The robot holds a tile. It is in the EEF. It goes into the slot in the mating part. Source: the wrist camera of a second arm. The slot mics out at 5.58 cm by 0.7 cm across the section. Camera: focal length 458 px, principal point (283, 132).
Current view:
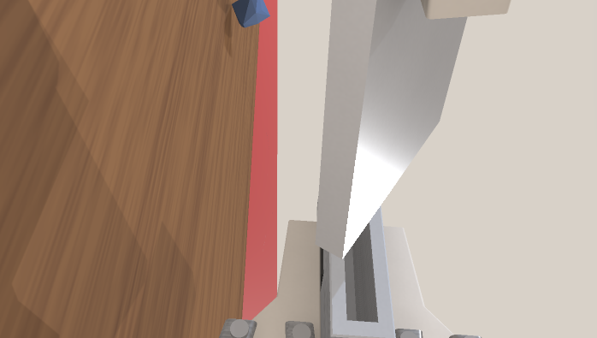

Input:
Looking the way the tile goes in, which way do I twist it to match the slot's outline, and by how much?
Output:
Counterclockwise, 32°

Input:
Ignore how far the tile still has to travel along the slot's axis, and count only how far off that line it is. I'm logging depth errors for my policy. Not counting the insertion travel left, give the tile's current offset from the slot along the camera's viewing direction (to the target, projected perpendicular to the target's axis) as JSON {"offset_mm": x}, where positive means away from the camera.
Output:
{"offset_mm": 2.7}

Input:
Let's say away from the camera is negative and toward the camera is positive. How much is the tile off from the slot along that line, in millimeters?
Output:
-2.7 mm

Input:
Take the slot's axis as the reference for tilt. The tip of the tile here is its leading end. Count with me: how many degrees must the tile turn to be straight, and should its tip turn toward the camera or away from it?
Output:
6 degrees, away from the camera.

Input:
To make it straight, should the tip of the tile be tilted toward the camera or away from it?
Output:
The tip should be tilted 6° away from the camera.

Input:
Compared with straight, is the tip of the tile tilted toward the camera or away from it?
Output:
The tip is tilted 6° toward the camera.

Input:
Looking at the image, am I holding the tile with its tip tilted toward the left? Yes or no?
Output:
No

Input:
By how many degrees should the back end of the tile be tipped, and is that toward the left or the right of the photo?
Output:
4°, toward the right.

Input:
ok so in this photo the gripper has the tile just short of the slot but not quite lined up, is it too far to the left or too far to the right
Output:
too far to the right
